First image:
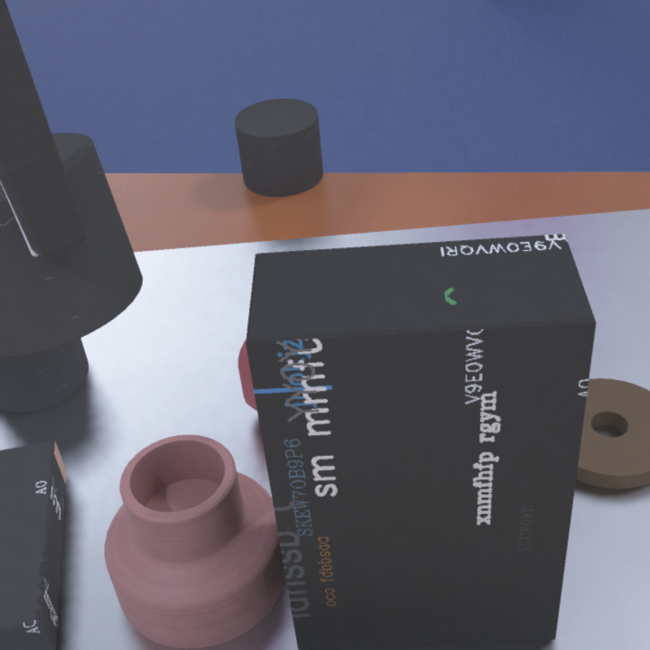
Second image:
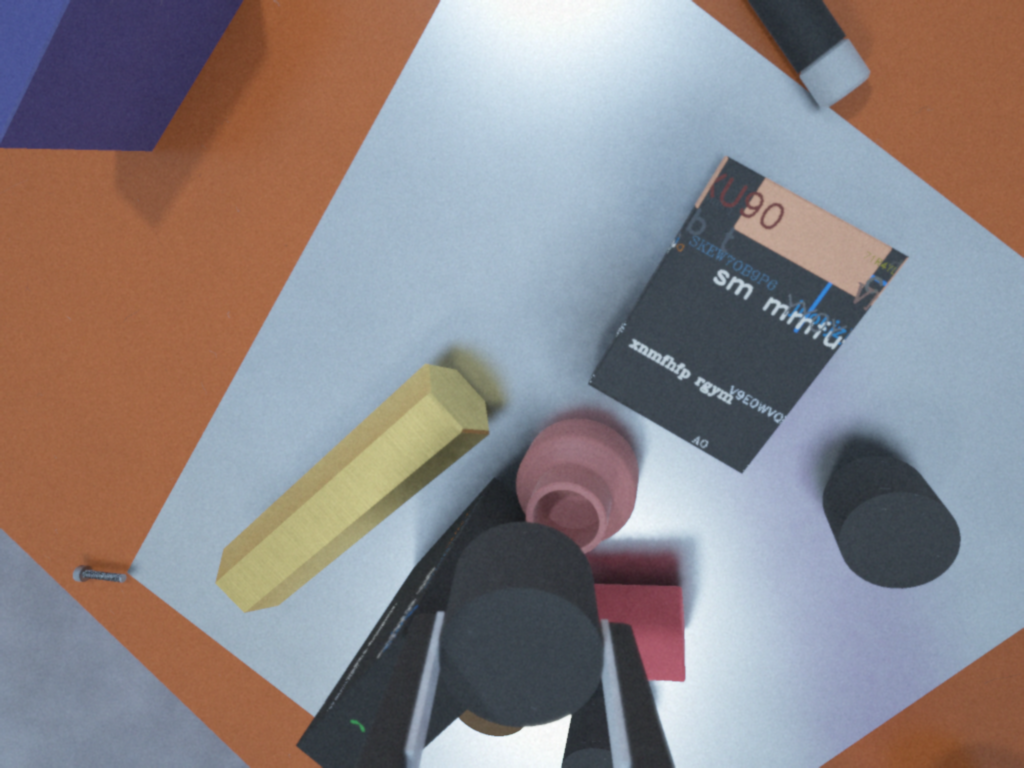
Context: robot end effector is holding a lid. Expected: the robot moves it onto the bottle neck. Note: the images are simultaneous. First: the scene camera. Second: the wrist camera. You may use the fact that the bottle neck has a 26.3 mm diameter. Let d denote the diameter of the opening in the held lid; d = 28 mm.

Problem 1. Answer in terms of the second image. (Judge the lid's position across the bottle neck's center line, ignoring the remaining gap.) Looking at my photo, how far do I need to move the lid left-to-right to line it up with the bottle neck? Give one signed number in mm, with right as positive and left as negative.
+5 mm
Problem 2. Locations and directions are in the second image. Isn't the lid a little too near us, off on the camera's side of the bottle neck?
Yes
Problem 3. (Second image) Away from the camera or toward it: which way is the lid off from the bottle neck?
toward
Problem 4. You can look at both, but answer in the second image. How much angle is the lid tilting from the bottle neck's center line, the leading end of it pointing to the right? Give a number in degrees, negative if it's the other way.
-10
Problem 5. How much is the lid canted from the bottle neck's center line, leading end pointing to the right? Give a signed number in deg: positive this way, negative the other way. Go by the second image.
-10
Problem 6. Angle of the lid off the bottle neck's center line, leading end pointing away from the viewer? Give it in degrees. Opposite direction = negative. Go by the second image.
5
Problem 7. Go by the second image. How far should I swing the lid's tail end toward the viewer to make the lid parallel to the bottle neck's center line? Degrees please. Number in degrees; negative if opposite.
-5
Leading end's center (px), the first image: x=56, y=306
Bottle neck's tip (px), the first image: x=177, y=474
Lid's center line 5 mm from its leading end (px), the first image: x=45, y=282
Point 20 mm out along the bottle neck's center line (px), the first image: x=160, y=410
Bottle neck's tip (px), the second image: x=565, y=520
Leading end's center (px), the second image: x=523, y=583
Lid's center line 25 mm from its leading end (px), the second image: x=521, y=655
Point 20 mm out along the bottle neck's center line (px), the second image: x=554, y=554
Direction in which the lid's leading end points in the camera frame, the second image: [0.04, -0.28, 0.96]
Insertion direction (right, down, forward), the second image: [0.23, -0.31, 0.92]
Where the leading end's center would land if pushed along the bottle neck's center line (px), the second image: x=562, y=478
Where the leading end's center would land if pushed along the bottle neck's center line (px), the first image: x=122, y=511
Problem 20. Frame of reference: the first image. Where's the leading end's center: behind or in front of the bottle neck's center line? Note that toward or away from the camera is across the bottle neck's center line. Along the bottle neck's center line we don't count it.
In front
